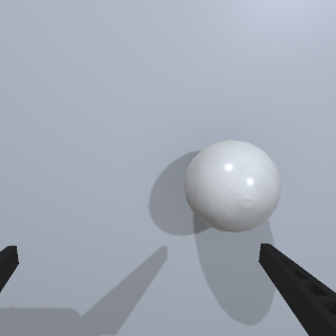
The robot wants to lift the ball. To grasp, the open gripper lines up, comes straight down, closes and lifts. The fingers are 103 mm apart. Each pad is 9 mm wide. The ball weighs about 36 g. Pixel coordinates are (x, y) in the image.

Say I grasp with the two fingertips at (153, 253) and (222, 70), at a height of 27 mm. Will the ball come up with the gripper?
No
